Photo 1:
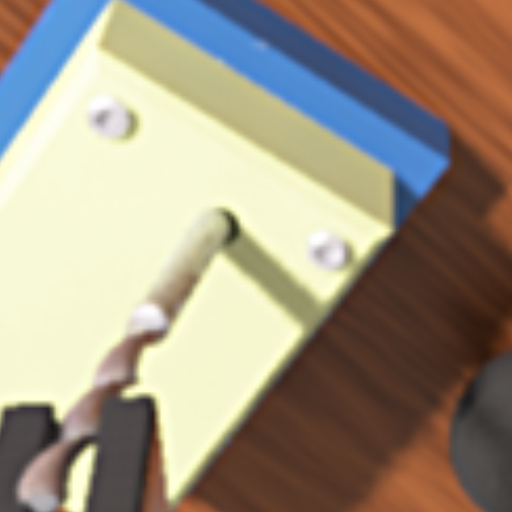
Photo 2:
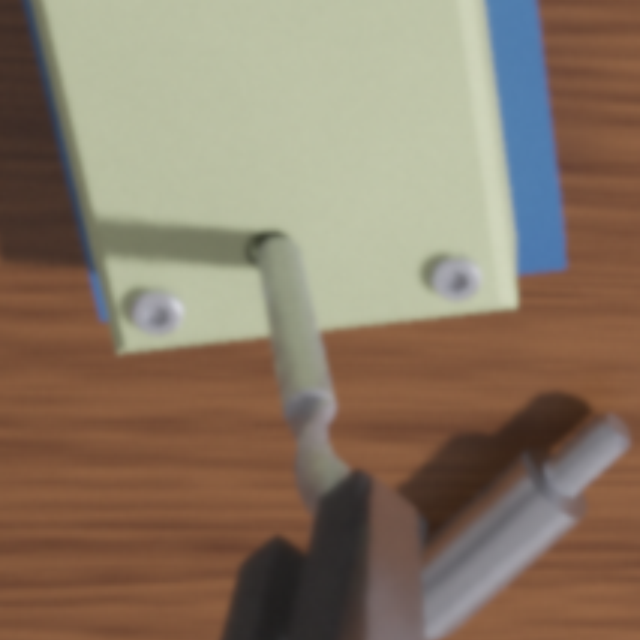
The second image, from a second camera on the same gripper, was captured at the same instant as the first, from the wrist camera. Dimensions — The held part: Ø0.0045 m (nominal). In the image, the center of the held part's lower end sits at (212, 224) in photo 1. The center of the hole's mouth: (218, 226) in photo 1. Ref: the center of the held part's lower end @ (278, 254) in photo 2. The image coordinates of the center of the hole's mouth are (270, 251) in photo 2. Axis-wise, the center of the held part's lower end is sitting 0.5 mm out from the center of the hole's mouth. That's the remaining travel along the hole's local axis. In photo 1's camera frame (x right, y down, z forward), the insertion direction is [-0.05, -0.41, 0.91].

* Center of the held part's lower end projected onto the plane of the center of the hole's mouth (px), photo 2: (279, 251)
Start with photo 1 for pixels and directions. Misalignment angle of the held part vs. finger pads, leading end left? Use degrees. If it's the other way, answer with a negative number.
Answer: -9
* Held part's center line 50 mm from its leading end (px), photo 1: (87, 423)
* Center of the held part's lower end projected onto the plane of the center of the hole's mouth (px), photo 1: (213, 222)
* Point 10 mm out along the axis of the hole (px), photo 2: (261, 302)
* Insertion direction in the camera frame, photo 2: [-0.14, -0.44, 0.89]
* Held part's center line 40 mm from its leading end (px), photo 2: (324, 483)
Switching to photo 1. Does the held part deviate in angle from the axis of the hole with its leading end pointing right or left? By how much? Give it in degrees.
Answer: Right, 9°
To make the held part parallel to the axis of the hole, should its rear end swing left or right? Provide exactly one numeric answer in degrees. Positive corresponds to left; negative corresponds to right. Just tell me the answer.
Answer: -9
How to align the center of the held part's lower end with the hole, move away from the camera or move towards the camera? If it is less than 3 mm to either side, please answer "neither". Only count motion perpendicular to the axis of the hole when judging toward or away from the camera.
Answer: neither
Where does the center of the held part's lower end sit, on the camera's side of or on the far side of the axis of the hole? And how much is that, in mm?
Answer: 0 mm
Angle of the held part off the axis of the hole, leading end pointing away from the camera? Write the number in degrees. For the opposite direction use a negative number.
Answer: +6
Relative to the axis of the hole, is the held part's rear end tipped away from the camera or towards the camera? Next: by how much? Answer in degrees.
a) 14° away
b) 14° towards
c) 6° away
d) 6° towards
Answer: d
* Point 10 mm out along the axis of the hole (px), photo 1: (210, 269)
